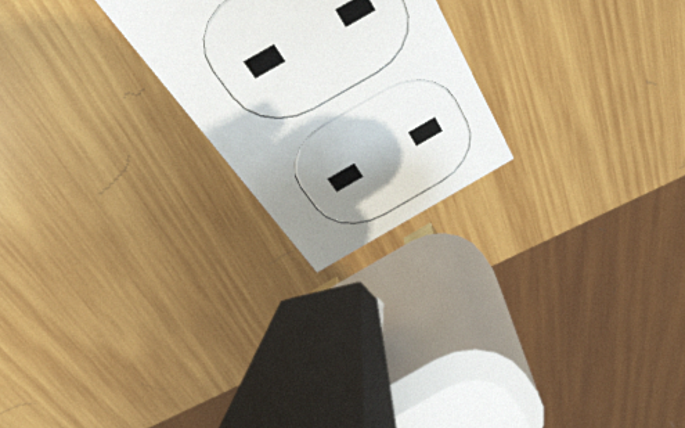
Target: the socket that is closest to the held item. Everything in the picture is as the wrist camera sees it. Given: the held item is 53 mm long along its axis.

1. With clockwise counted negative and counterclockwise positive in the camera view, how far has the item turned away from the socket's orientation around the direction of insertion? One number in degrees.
+3°
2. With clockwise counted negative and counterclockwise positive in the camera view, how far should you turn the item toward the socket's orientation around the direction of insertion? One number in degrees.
-3°
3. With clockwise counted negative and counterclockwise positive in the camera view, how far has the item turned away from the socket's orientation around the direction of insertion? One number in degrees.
+3°
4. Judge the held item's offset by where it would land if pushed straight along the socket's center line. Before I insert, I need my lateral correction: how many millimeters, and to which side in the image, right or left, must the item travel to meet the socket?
11.3 mm, right
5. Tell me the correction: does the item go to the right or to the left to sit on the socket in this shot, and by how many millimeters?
To the right, 11.3 millimeters
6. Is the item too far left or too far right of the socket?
left
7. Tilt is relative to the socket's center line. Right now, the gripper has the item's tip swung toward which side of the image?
Right
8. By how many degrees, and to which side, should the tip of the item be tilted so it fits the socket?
7° to the left
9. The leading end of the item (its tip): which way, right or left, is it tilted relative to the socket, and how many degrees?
Right, 7°
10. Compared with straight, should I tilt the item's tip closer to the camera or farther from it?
Closer to the camera.
